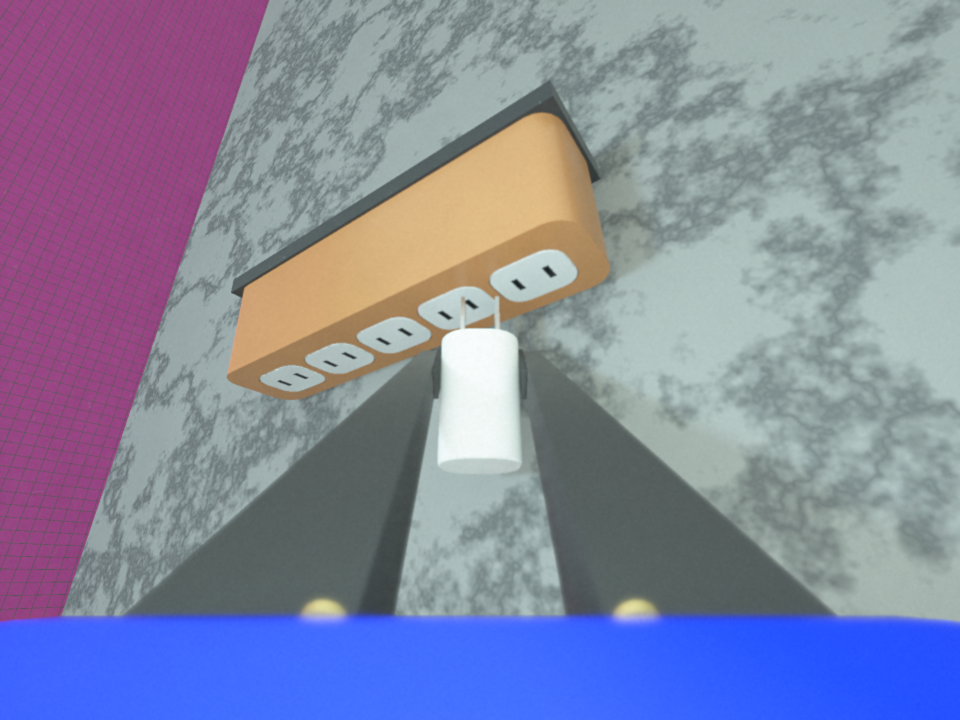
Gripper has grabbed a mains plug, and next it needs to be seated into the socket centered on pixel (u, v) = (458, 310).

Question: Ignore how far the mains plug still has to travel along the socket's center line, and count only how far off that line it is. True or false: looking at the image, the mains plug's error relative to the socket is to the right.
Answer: True
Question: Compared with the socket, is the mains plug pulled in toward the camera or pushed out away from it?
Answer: Pulled in
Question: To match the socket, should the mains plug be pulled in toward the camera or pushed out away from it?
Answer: Pushed out
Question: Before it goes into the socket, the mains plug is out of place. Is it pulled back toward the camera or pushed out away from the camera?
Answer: Pulled back
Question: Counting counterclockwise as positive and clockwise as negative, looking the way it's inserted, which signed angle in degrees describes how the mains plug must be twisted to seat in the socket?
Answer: 34°
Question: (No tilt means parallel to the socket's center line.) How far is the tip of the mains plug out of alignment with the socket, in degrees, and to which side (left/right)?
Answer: 3 degrees, right
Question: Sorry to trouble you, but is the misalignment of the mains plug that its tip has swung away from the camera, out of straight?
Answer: No
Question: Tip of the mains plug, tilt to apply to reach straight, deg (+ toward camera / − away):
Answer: -2°
